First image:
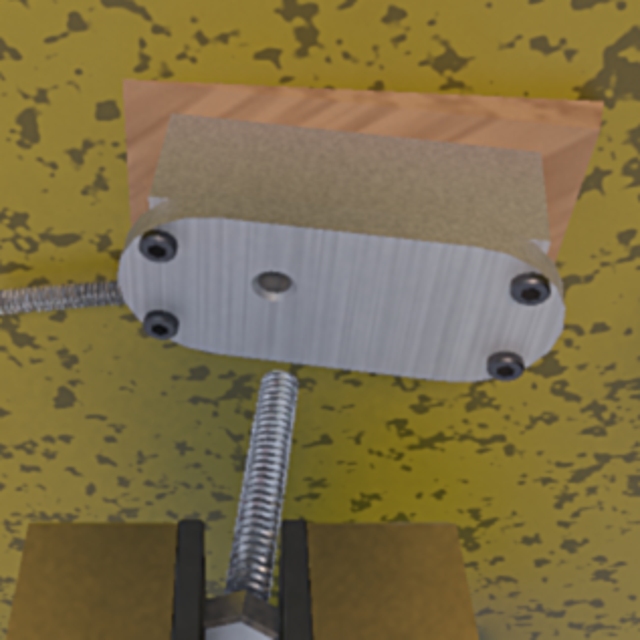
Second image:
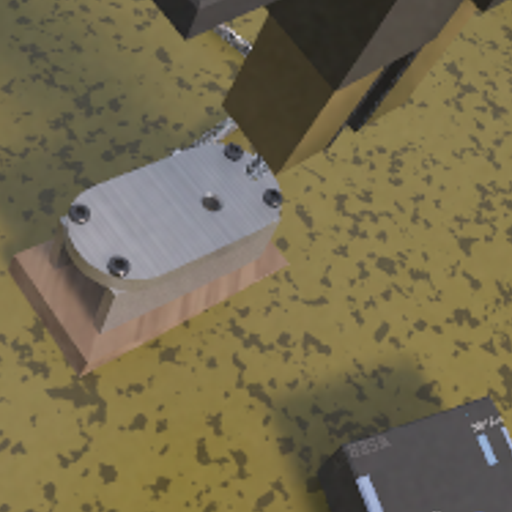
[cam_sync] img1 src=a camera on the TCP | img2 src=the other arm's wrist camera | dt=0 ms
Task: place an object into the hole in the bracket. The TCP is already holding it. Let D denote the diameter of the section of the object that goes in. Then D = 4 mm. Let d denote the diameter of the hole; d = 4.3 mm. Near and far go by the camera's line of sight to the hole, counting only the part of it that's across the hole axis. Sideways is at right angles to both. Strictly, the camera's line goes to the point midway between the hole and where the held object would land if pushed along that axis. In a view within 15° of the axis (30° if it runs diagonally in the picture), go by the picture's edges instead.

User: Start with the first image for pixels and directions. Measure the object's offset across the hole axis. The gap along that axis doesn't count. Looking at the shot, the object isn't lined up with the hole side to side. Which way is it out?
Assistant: Right
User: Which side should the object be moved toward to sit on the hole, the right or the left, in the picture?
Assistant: left
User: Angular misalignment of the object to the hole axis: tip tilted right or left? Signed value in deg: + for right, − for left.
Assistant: 1.5
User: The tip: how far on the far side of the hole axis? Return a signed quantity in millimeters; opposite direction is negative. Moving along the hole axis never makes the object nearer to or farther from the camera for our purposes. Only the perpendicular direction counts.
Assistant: -8
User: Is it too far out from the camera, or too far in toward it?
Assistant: Too far in toward the camera, 8 mm.
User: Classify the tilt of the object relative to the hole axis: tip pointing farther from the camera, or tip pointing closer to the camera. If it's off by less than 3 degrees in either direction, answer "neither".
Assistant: farther
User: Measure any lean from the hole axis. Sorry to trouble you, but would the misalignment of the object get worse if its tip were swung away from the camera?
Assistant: Yes
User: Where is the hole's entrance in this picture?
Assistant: (274, 286)
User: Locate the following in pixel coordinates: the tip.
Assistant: (279, 382)
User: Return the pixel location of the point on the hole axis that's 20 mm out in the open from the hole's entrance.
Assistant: (255, 423)
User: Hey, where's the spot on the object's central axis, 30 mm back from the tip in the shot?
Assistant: (241, 630)
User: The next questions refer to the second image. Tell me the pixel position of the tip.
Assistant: (252, 172)
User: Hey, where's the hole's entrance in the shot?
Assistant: (211, 201)
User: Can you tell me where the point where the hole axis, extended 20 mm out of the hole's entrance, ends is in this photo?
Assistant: (238, 142)
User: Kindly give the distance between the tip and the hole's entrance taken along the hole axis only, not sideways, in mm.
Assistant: 20 mm
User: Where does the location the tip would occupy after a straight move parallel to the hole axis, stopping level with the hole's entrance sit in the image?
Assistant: (224, 230)
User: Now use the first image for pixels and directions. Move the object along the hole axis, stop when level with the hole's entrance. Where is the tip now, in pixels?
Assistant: (296, 246)
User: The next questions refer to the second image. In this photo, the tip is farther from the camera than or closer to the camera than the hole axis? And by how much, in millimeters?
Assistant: closer, 6 mm
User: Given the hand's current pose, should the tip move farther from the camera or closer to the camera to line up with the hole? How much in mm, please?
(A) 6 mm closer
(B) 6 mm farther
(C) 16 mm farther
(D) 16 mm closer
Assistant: B
